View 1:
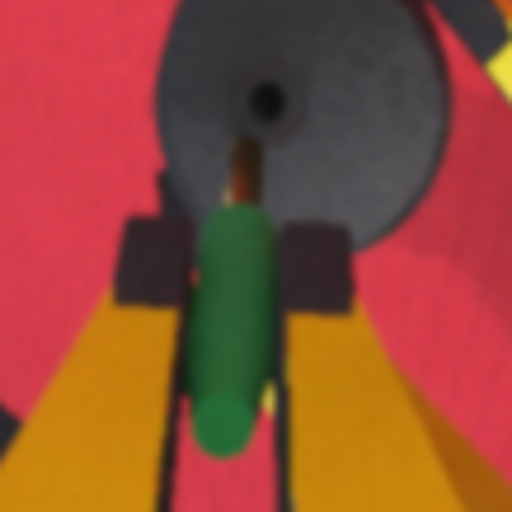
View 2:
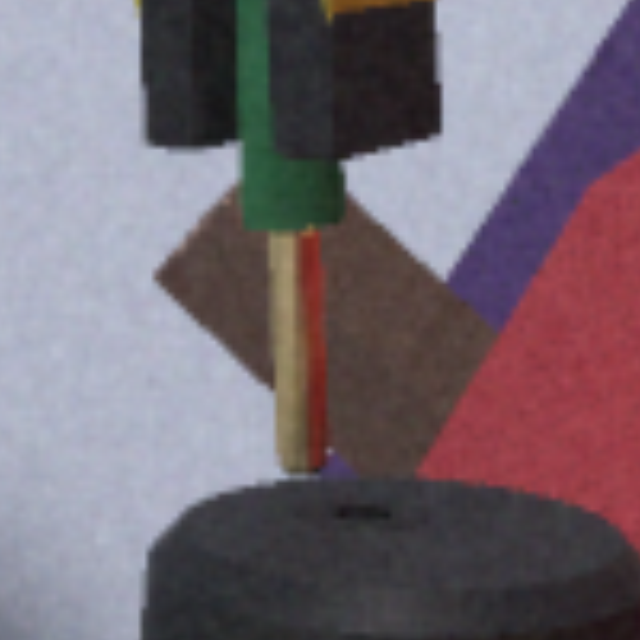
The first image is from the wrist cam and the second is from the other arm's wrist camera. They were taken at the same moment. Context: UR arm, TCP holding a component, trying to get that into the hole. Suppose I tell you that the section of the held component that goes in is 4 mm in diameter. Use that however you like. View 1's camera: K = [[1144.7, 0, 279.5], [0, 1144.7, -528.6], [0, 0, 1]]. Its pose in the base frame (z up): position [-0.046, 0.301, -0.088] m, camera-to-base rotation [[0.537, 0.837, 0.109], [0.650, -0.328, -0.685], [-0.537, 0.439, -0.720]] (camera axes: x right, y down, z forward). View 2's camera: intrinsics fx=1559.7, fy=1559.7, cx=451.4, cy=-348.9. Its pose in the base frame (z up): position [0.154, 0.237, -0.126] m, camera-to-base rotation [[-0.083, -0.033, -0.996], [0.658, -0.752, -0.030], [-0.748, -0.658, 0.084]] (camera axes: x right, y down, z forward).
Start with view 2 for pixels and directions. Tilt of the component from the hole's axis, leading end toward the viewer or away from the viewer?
Away
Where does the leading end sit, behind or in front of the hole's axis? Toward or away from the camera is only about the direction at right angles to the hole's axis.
In front
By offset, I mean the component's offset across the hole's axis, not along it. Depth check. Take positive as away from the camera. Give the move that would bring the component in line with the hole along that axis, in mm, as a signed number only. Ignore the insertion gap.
+2
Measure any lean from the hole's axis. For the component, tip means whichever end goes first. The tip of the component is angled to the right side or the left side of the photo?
It is angled to the right side.
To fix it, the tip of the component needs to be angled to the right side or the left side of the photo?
It needs to be angled to the left side.
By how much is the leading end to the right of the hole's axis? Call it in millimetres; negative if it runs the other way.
-5
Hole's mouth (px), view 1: (268, 102)
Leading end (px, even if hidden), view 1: (248, 150)
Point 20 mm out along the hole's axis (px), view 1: (268, 169)
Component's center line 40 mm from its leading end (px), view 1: (224, 404)
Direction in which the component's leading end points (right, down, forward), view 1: [0.02, 0.06, 1.00]
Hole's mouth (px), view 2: (361, 513)
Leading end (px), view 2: (303, 470)
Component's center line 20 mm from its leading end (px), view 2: (293, 195)
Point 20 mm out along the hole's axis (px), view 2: (376, 236)
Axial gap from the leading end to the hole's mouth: 3 mm
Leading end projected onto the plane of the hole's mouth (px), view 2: (300, 517)
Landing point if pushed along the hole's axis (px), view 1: (248, 140)
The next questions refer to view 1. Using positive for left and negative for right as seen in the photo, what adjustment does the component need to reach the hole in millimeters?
-2 mm
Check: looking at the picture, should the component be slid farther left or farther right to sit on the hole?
Farther right
